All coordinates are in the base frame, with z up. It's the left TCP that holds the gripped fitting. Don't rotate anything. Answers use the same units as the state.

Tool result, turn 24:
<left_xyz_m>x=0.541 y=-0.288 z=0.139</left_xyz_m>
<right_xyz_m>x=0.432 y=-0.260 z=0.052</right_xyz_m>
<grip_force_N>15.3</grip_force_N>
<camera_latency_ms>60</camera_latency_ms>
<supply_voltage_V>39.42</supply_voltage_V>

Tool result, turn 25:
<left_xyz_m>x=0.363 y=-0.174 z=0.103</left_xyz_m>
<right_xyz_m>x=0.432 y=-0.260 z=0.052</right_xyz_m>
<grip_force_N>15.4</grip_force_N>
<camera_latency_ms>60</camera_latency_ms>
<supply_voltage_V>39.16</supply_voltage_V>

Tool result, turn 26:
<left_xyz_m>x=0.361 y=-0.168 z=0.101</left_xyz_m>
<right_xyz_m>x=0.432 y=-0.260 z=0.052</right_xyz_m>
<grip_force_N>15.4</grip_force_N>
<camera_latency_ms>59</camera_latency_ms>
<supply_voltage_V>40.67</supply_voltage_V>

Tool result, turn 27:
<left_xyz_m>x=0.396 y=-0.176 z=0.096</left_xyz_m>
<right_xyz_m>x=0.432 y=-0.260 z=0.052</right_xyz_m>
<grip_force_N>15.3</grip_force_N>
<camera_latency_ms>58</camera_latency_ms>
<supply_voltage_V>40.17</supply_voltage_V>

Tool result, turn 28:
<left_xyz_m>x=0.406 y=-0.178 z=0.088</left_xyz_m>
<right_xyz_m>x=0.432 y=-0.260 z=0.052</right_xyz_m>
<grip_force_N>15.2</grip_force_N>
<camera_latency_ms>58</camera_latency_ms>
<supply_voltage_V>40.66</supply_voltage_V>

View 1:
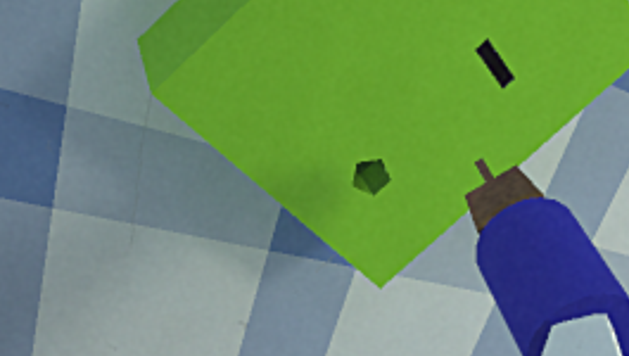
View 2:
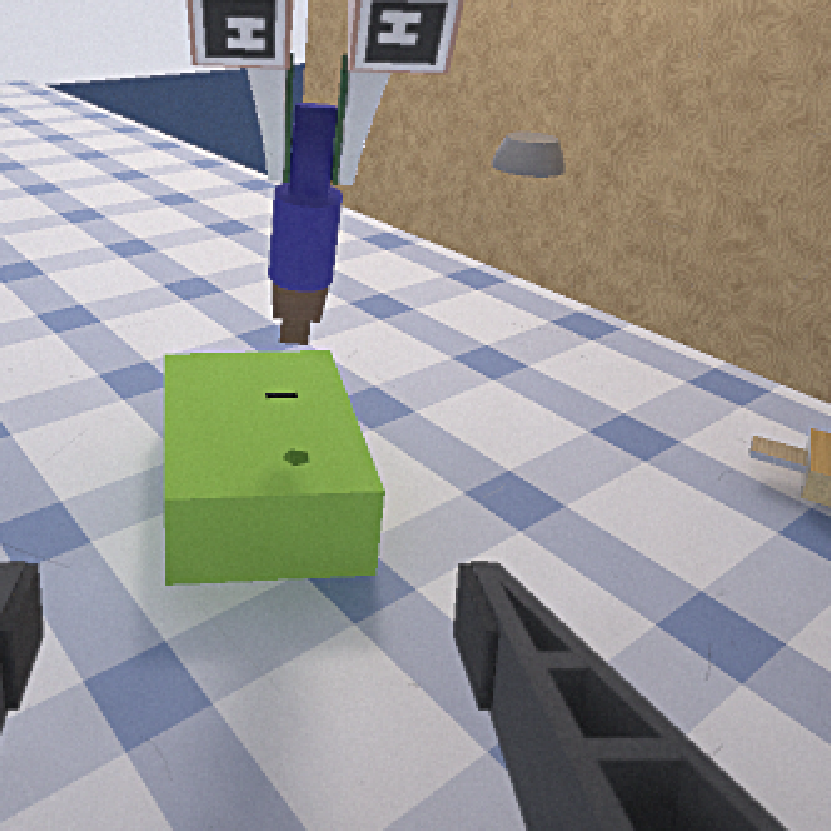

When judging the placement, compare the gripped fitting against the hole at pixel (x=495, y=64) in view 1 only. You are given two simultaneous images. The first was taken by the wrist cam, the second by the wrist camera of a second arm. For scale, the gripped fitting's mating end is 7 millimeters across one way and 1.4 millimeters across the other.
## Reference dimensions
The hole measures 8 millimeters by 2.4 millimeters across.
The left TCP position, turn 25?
x=0.363 y=-0.174 z=0.103

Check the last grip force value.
15.2 N

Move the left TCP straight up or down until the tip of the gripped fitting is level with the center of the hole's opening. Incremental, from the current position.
x=0.000 y=0.000 z=-0.022

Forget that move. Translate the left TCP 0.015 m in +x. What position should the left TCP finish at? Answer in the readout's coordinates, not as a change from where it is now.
x=0.421 y=-0.178 z=0.088
